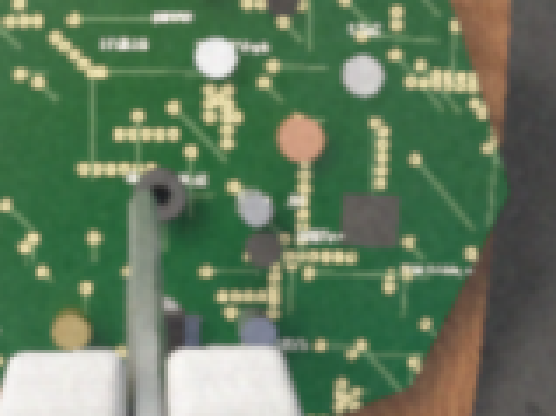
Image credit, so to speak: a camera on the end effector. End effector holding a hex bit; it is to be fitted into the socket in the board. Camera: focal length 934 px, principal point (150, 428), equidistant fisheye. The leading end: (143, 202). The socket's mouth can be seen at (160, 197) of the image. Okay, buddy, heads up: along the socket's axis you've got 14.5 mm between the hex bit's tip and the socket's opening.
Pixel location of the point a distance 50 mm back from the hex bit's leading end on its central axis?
(146, 350)
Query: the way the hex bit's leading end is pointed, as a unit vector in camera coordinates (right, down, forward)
[-0.01, -0.53, 0.85]
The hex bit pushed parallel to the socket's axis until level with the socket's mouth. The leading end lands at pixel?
(143, 187)
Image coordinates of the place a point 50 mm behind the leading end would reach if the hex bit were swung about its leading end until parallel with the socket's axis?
(148, 284)
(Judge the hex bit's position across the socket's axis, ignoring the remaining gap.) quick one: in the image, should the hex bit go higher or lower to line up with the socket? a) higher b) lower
b
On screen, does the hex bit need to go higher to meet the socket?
No
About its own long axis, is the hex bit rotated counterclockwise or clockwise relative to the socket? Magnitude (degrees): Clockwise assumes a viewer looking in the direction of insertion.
Can't tell exactly from this view: somewhere between 9° clockwise and 25° counterclockwise. A closer look or another angle would help.
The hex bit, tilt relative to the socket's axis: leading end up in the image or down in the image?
Up
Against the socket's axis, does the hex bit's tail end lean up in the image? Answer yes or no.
No
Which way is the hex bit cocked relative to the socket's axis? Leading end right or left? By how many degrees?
0°
